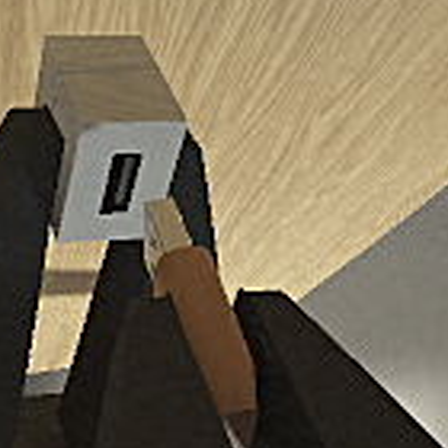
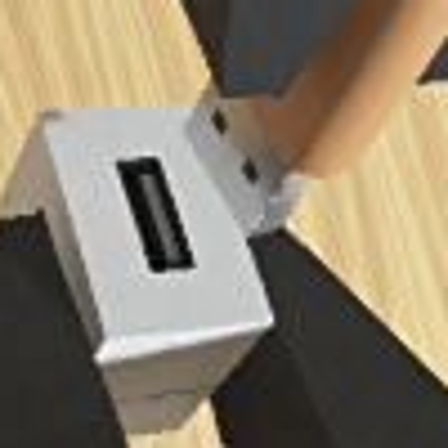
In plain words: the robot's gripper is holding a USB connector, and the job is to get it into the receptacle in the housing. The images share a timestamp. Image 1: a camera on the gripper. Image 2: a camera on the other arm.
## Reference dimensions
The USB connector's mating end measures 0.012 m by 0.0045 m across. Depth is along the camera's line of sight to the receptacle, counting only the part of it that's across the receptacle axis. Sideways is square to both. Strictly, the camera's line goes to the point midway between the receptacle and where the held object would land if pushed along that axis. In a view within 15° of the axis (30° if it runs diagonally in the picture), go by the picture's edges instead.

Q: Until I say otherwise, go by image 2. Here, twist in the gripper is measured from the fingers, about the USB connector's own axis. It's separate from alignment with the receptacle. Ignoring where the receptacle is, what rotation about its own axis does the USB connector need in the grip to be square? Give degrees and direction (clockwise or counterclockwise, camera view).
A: 12° clockwise

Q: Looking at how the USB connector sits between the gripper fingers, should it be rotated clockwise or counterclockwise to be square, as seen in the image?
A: Clockwise

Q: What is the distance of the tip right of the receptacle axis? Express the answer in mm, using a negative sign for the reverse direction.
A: 4.2

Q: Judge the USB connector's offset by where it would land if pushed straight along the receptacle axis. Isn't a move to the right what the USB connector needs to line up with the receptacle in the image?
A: No

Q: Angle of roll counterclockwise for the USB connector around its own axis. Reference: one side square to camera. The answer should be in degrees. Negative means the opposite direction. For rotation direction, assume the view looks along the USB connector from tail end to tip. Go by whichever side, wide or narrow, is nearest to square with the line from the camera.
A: -31

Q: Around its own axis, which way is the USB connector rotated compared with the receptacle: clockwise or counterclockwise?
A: counterclockwise

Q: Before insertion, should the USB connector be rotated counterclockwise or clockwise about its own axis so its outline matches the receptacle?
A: clockwise

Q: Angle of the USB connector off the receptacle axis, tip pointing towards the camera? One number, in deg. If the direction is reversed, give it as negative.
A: -1
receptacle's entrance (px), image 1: [120, 184]
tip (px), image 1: [157, 226]
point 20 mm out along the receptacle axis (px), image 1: [158, 278]
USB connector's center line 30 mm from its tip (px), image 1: [215, 385]
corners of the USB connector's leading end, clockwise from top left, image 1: [144, 200], [172, 195], [170, 249], [142, 255]
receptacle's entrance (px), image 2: [155, 213]
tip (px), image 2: [231, 178]
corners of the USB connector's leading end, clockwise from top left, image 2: [179, 130], [217, 118], [284, 226], [245, 240]
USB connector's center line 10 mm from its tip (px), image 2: [273, 109]
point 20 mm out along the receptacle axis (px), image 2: [235, 75]
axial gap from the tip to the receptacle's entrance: 7.7 mm
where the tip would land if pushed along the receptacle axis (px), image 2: [200, 226]
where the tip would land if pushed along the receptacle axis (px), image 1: [143, 191]

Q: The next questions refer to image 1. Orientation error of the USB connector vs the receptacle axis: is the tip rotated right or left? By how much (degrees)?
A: right, 1°
